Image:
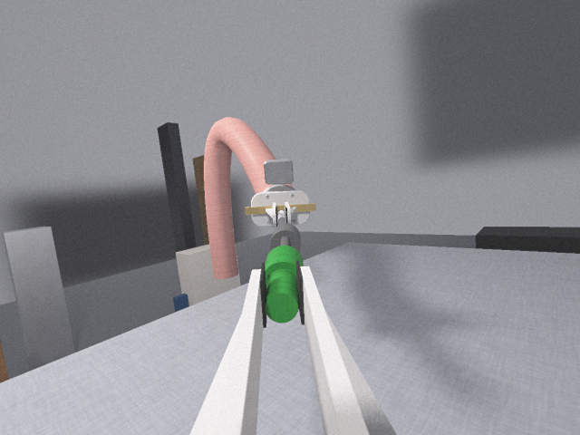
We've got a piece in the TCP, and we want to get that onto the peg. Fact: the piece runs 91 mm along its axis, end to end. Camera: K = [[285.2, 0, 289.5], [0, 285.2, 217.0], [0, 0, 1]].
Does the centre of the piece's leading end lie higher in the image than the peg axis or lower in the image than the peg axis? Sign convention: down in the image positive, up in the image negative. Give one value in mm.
2.2
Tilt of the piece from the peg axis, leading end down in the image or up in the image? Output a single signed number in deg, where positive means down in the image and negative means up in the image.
-6
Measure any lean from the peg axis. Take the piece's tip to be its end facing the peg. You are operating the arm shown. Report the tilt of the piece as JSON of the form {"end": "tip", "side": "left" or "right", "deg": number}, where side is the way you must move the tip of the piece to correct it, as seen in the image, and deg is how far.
{"end": "tip", "side": "left", "deg": 3}
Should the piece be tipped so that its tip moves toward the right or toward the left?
Its tip should move toward the left.
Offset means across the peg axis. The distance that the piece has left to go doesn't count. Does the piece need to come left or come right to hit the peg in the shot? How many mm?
Left, 1.7 mm
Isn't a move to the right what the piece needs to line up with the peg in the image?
No
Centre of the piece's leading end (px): (286, 236)
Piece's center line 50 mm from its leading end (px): (284, 264)
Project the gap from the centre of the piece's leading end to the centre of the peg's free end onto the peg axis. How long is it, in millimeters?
Can't tell exactly from nearly end-on: probably 53 to 79 mm. A side view would help.
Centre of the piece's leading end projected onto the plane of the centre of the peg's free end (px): (284, 223)
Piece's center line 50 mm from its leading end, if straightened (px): (289, 254)
